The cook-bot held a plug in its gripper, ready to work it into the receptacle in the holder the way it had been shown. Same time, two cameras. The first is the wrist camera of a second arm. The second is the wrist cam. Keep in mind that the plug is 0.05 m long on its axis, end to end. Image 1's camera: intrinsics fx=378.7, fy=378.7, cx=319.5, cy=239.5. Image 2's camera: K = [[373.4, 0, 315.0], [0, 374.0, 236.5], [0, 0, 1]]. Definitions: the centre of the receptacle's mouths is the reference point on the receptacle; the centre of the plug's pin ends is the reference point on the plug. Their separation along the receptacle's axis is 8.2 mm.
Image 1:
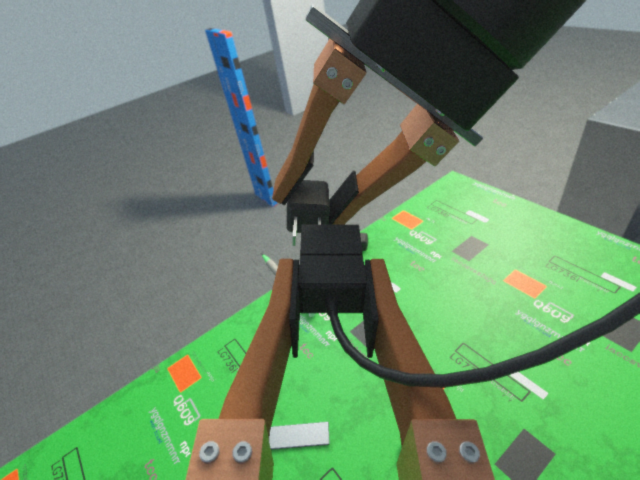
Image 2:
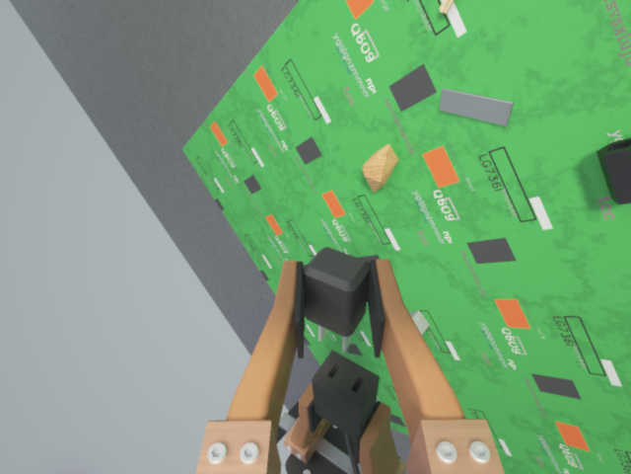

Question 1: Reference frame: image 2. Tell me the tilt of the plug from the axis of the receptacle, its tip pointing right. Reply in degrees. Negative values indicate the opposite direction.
-2.1
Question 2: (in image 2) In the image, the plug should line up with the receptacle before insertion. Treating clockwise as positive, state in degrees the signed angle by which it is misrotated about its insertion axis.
-3.7°
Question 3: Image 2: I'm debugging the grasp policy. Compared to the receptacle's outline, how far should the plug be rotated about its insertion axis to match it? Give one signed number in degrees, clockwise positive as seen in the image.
3.7°
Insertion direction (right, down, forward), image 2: [0.05, 0.75, 0.66]
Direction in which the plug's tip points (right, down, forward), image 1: [0.00, 0.59, -0.80]
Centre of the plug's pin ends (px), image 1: (306, 241)
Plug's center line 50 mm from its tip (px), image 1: (308, 192)
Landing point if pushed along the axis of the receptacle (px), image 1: (306, 252)
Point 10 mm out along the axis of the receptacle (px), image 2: (345, 366)
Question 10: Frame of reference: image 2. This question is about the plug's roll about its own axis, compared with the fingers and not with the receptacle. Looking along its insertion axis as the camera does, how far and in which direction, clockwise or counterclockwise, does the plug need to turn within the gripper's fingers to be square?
It needs to turn 29.9° counterclockwise in the fingers.
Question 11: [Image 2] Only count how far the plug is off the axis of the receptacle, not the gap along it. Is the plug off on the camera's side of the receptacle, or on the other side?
the other side
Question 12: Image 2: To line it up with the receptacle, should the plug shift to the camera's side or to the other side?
the camera's side
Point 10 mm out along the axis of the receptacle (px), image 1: (329, 226)
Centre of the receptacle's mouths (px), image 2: (345, 377)
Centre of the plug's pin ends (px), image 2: (334, 342)
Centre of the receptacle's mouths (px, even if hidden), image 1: (330, 239)
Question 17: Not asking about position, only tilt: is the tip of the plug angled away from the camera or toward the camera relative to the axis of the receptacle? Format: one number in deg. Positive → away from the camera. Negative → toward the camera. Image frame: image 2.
-3.8
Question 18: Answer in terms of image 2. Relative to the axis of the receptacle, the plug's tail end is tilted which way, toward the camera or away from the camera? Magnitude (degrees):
Away, 3.8 degrees
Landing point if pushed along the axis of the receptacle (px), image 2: (334, 351)
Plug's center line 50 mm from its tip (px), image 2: (337, 264)
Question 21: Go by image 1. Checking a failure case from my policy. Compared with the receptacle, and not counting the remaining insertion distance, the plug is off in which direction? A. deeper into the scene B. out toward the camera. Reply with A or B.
A
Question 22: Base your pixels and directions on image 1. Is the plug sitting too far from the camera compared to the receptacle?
Yes
